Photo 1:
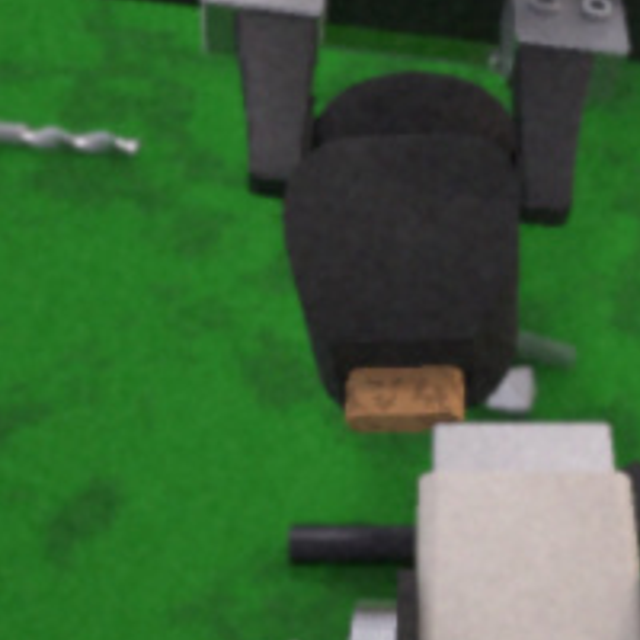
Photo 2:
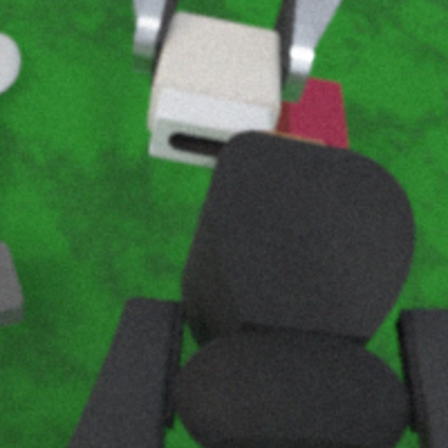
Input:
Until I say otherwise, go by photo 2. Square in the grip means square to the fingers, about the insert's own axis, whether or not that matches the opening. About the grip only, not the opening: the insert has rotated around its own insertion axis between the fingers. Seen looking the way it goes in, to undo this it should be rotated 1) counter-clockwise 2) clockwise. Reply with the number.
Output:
1

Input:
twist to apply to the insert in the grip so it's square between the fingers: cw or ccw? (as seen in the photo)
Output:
ccw

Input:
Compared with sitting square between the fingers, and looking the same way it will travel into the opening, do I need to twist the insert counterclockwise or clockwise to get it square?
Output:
counterclockwise

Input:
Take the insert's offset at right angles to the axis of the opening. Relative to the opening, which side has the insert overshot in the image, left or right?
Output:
Right

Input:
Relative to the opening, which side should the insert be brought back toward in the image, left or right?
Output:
Left

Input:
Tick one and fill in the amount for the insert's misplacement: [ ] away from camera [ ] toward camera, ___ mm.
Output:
Toward camera, 2 mm

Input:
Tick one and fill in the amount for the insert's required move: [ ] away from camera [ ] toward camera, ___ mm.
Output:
Away from camera, 2 mm

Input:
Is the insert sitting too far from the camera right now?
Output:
No
